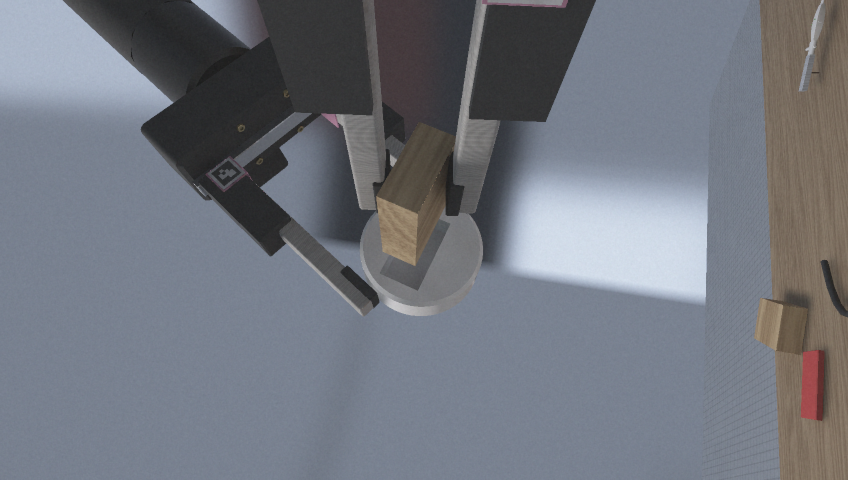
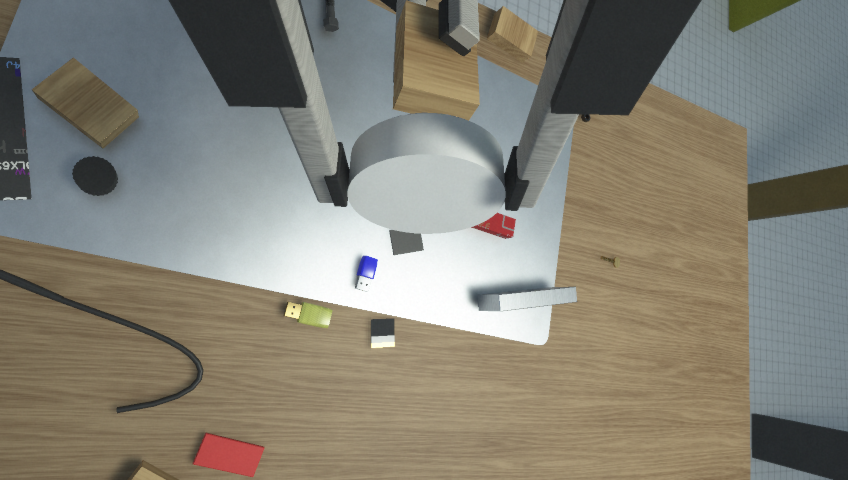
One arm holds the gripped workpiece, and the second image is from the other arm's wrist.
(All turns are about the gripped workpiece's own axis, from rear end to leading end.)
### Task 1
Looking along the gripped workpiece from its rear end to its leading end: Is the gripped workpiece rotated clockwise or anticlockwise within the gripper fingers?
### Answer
Clockwise

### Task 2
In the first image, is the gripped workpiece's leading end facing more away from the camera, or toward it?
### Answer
Away

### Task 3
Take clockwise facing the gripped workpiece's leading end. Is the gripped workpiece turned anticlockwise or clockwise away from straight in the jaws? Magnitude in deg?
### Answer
Anticlockwise, 23 degrees

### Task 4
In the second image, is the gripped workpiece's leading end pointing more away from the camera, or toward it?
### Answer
Toward

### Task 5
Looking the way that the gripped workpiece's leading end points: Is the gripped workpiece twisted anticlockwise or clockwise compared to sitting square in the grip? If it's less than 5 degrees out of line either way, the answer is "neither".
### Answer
Clockwise
